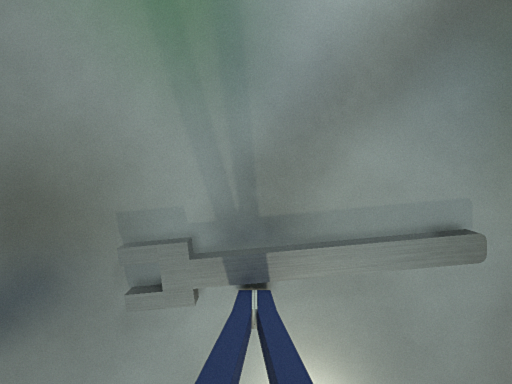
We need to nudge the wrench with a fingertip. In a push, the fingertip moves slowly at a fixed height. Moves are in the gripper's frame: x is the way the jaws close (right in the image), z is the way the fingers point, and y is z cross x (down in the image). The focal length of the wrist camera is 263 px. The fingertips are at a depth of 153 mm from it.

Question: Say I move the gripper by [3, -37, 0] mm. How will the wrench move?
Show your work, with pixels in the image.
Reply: The push goes from [254, 299] to [260, 237].
In the image, it goes mostly up.
The center of mass is at [285, 262].
The push's line passes left of the center of mass.
Pushing up, left of the center of mass, turns it clockwise.
Answer: It slides, and turns clockwise by about 15° (seen from above).

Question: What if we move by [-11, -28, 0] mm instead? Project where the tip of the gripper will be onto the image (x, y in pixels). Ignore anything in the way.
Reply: [236, 252]

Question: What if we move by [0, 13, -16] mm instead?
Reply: [254, 338]
